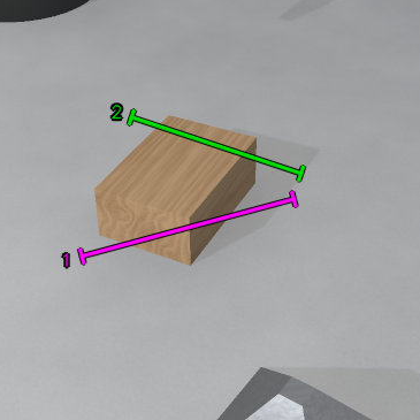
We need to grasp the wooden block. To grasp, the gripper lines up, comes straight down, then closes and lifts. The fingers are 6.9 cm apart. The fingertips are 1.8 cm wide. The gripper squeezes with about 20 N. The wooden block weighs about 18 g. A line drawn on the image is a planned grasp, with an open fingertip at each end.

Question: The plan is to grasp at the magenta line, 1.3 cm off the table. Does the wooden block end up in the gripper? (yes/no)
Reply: no
